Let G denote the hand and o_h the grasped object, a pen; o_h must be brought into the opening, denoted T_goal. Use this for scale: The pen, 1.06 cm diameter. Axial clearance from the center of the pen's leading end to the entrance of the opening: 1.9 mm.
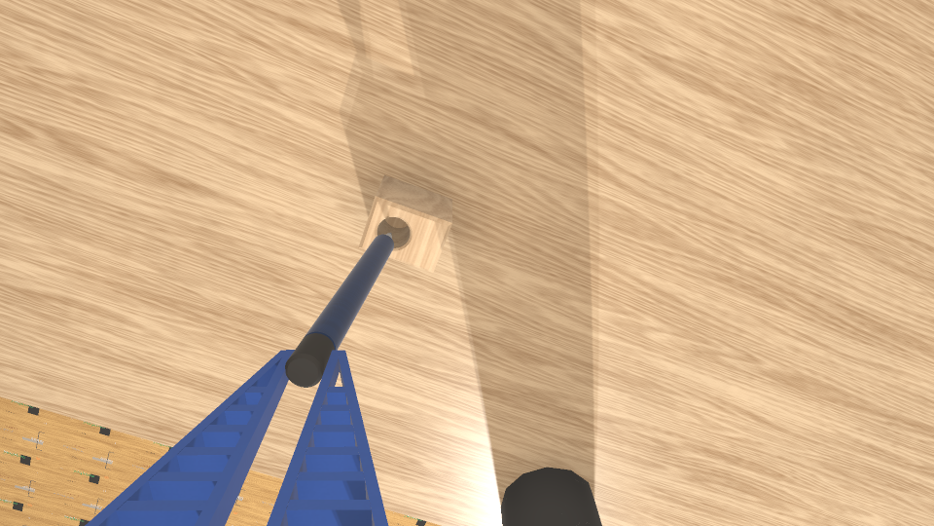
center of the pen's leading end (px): (390, 233)
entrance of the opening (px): (393, 233)
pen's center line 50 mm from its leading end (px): (372, 262)
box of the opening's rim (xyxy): [376, 217, 409, 248]
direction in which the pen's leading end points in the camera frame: [0.03, -0.30, 0.95]
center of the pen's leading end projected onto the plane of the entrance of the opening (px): (390, 232)

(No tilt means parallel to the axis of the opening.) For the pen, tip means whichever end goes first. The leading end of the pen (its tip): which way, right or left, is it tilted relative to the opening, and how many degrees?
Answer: Right, 5°

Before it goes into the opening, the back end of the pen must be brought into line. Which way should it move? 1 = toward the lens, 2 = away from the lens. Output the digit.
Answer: 2
